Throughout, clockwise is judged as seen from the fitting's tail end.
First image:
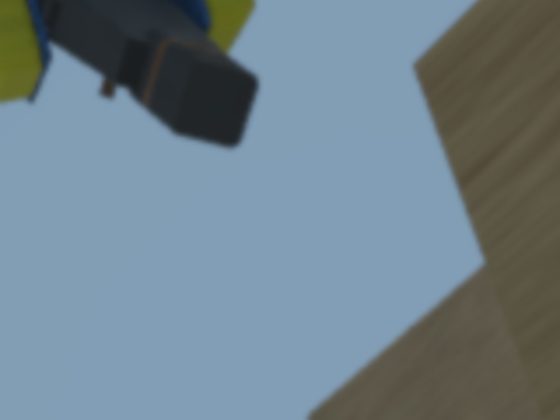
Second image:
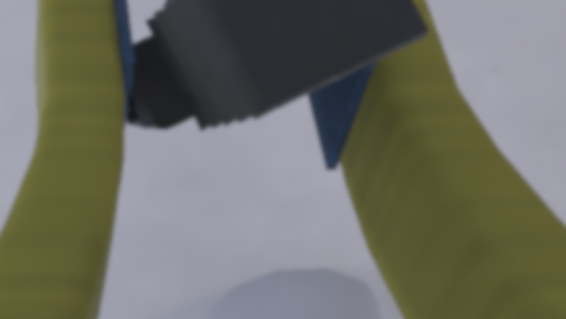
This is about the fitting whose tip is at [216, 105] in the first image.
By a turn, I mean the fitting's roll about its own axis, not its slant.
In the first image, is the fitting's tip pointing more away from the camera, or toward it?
toward
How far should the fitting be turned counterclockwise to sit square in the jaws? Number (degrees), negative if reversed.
-26
